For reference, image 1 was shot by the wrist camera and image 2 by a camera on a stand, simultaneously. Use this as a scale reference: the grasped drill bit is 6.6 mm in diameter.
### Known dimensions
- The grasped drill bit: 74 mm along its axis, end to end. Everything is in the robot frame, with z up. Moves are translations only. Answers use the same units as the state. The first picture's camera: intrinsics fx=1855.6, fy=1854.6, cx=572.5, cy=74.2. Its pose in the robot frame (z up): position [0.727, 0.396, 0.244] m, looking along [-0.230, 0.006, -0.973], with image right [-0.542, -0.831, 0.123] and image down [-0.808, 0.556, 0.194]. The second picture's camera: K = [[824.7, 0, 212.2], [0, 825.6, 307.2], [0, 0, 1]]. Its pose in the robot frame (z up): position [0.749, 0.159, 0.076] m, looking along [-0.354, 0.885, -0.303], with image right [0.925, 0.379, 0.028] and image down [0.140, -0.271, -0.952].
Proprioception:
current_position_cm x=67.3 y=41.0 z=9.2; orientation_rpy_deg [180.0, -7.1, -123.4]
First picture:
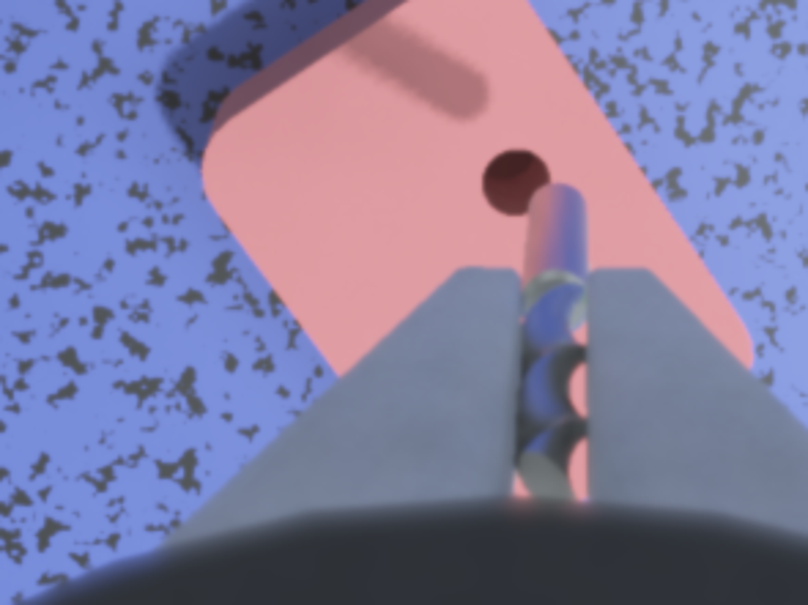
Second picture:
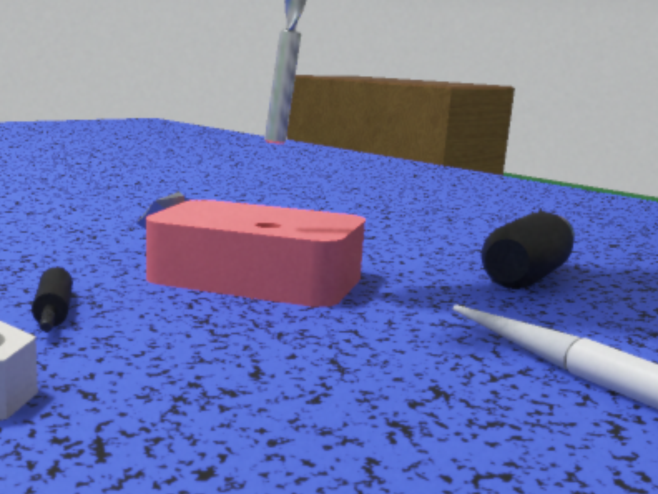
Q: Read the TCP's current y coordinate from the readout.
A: 41.0 cm
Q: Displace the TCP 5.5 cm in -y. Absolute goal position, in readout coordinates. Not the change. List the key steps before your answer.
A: Now at x=67.3 y=41.0 z=9.2
Move by x=0.0 y=-5.5 z=0.0
x: 67.3 + 0.0 = 67.3
y: 41.0 - 5.5 = 35.5
z: 9.2 + 0.0 = 9.2
So: x=67.3 y=35.5 z=9.2
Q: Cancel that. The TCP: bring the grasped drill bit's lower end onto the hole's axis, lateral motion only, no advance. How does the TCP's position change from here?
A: x=-0.2 y=0.4 z=0.0
